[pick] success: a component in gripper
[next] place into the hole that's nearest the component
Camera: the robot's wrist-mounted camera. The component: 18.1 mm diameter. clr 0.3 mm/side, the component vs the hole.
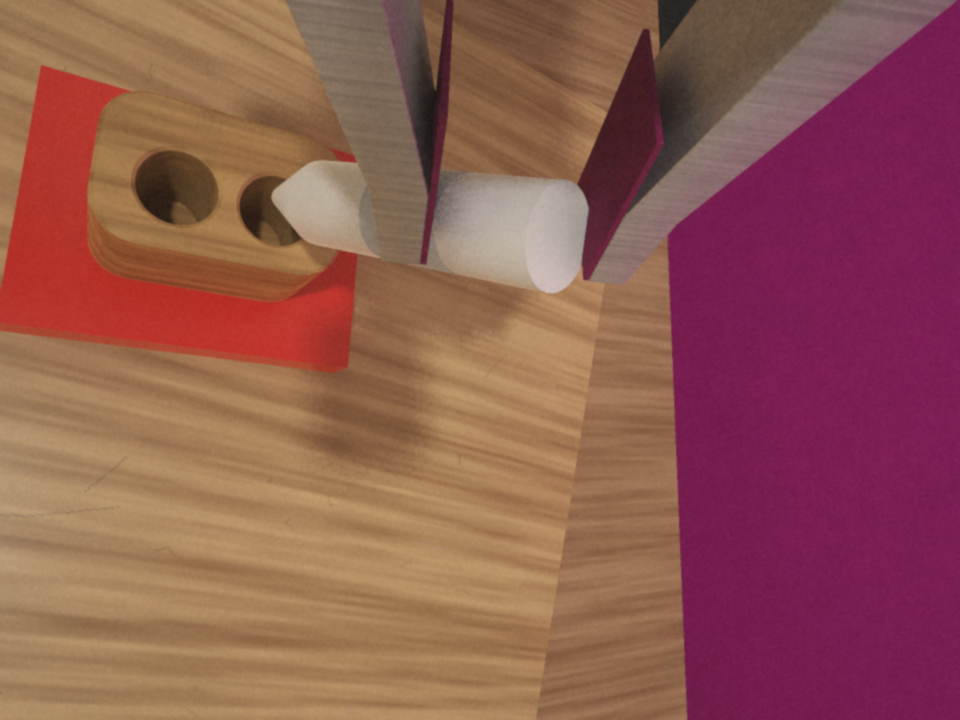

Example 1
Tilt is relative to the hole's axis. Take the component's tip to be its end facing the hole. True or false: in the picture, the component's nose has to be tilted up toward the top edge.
False

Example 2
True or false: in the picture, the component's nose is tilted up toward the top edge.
True

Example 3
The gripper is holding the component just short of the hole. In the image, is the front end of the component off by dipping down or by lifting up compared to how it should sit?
up

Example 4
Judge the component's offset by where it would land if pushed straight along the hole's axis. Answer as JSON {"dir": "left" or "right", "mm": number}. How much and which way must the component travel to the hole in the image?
{"dir": "right", "mm": 3.5}

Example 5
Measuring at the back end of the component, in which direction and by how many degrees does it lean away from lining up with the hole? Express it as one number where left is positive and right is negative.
-22°

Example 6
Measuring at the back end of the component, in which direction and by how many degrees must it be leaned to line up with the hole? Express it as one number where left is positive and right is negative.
+22°

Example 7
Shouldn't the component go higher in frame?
Yes
